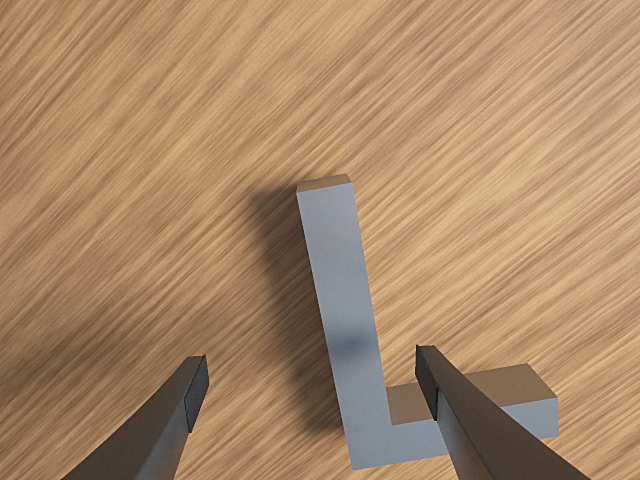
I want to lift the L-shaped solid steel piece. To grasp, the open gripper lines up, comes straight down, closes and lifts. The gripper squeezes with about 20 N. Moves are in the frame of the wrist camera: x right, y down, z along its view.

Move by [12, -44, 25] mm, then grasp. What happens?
It swings in the fingers, since they grip too far from its center of mass.
